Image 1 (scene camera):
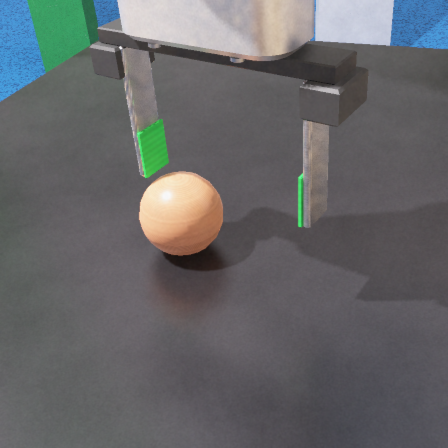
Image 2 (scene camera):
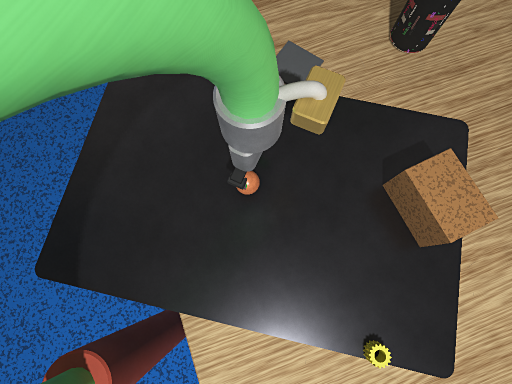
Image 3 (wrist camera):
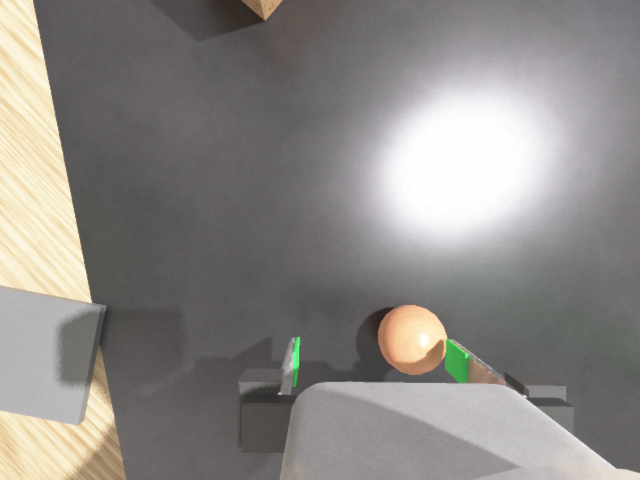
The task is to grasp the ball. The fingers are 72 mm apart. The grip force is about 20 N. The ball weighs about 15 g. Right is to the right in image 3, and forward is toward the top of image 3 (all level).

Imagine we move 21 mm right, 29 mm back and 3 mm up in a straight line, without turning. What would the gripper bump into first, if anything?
Nothing
